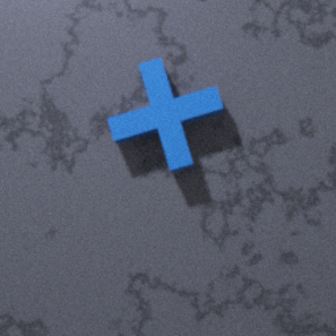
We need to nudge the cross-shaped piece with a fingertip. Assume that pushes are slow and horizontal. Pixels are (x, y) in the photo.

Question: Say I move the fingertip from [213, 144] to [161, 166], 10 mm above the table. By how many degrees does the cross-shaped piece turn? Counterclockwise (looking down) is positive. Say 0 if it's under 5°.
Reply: -31
